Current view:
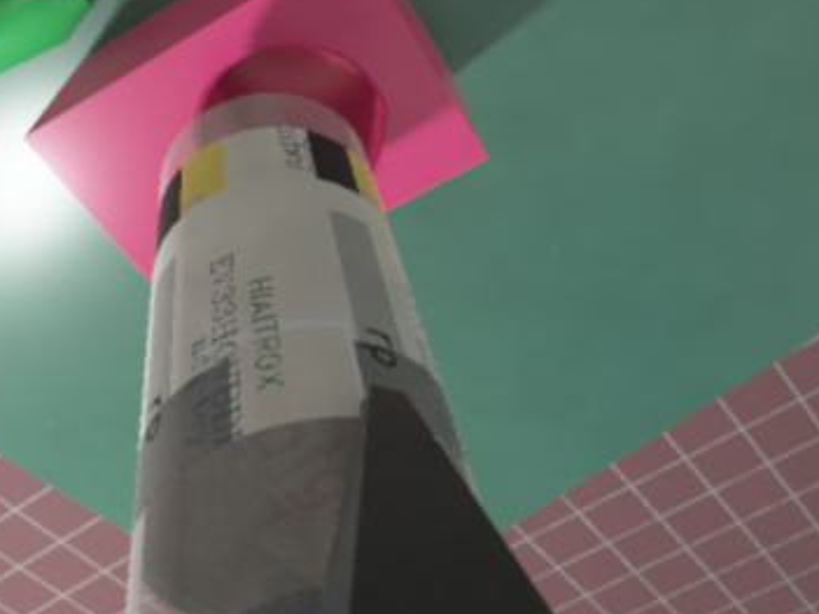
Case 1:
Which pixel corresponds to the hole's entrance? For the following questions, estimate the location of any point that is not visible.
(292, 134)
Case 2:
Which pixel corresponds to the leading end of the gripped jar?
(265, 177)
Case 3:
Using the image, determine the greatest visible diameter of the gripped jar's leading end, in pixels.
190
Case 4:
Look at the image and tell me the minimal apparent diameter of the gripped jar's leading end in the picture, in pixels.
153
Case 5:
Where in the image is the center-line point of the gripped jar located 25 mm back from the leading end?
(272, 235)
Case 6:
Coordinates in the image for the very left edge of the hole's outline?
(198, 126)
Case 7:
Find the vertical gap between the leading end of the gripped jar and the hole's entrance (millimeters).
25
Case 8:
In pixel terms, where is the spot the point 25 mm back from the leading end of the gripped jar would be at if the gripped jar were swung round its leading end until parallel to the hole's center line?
(259, 228)
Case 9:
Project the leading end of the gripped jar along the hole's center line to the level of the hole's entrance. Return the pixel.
(270, 136)
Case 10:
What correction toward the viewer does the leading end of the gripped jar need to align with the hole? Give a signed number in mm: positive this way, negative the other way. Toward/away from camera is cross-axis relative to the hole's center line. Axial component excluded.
1
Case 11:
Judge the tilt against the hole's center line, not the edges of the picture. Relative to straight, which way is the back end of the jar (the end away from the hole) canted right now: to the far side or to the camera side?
Far side
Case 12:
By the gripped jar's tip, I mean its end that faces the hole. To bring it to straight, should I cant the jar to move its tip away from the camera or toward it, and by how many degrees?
Tip away from the camera, 4°
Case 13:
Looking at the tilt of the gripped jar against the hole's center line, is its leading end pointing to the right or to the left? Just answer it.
Left
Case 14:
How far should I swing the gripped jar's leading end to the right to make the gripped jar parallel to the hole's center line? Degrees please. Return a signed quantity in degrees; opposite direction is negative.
8
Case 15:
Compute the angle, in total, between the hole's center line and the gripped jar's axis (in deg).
9
